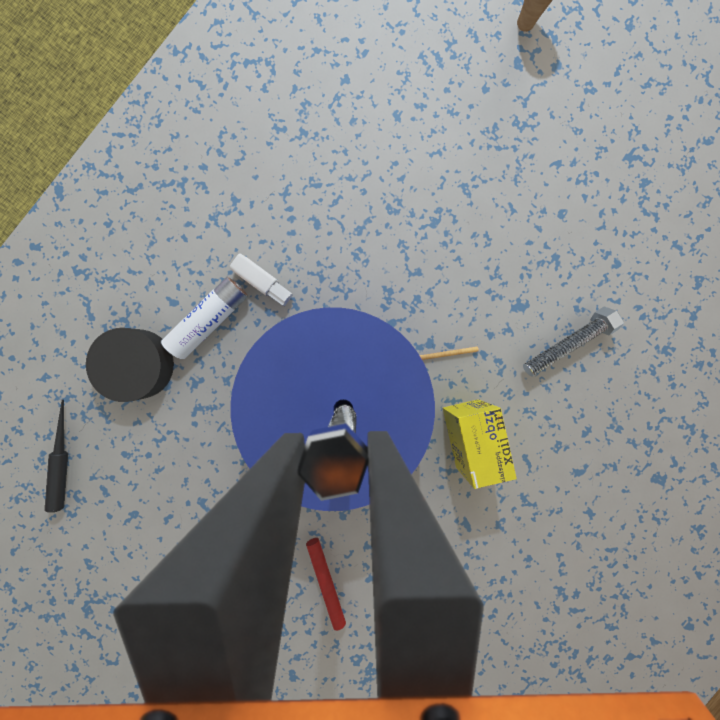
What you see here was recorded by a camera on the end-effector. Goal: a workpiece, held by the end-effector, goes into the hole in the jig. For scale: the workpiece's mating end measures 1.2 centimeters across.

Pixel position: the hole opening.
(343, 409)
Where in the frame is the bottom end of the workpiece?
(345, 416)
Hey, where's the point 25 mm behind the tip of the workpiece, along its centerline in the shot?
(342, 427)
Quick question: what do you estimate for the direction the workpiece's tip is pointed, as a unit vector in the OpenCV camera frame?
[0.00, -0.01, 1.00]
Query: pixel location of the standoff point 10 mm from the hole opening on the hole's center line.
(342, 412)
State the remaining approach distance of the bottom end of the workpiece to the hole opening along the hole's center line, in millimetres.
Hard to tell when looking along the axis: roughly 24 to 46 mm. A look from the side would settle it.
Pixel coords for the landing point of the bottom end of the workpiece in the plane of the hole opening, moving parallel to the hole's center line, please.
(347, 404)
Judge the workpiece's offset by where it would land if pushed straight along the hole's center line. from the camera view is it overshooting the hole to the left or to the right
to the right
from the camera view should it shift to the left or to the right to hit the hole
to the left
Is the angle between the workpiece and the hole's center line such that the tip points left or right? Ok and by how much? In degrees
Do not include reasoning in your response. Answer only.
0 deg
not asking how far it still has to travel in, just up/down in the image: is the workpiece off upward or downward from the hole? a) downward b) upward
b
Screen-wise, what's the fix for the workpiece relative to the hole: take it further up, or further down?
Take it further down on the screen.
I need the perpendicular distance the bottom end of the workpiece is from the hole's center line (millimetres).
4.1
